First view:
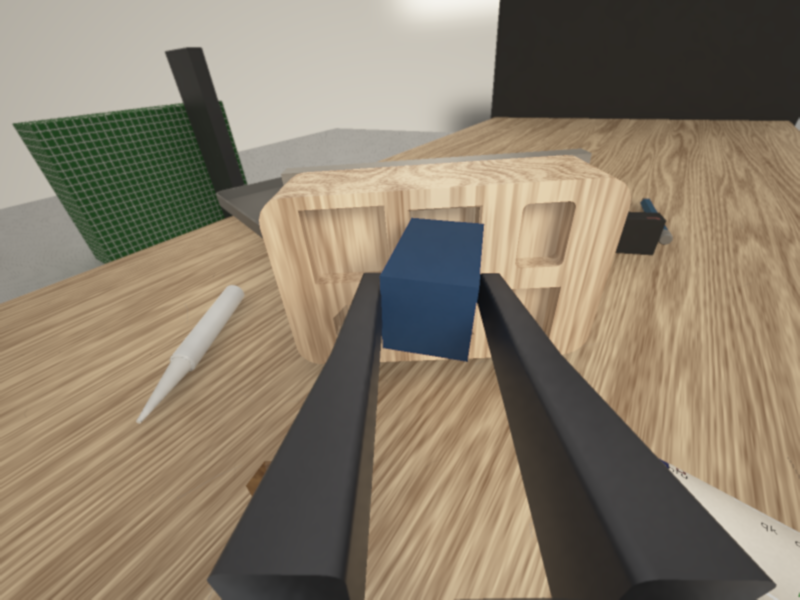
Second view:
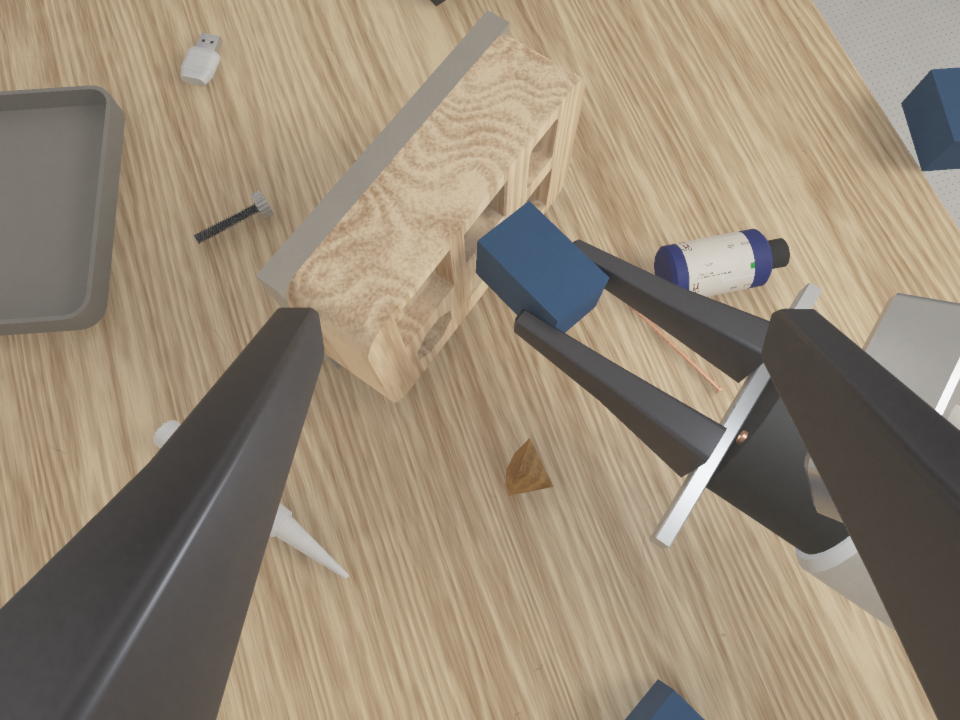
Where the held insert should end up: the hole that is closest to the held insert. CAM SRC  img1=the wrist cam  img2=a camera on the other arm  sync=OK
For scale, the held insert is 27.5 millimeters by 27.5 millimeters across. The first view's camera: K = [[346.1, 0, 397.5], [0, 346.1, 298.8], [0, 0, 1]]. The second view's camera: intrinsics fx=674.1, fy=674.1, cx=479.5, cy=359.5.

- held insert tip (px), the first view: (444, 253)
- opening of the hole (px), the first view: (444, 242)
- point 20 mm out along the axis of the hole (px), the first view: (449, 265)
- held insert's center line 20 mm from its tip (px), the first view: (437, 278)
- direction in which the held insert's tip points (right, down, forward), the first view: [0.23, -0.56, 0.80]
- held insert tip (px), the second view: (501, 238)
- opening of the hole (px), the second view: (486, 225)
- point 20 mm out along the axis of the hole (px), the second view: (526, 250)
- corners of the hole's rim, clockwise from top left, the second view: (506, 182), (505, 217), (467, 265), (465, 234)
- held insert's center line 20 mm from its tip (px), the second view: (534, 271)
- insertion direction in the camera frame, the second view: [-0.81, -0.55, 0.18]
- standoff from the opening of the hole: 8.1 mm
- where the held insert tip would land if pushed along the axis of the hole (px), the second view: (485, 227)
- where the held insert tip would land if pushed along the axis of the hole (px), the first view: (442, 244)

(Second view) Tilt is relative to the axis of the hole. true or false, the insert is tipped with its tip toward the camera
false

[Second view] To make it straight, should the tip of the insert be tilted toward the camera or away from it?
The tip should be tilted 5° toward the camera.

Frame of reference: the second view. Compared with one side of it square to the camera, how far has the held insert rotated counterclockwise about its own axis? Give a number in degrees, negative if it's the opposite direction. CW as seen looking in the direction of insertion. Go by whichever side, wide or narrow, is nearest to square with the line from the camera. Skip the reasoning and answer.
-23

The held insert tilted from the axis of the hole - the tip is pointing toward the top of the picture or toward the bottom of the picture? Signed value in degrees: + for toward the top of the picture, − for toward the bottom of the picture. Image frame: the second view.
+12

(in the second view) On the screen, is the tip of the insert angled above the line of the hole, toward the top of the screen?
Yes

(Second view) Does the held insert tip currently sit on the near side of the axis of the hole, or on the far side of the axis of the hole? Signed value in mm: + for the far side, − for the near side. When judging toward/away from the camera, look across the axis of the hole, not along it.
+0.7

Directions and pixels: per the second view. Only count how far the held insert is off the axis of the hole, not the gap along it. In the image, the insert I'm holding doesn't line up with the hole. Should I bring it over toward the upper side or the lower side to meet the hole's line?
upper

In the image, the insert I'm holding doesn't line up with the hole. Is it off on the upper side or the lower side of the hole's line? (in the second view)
lower

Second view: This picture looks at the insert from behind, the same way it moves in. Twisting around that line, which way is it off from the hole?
Clockwise.
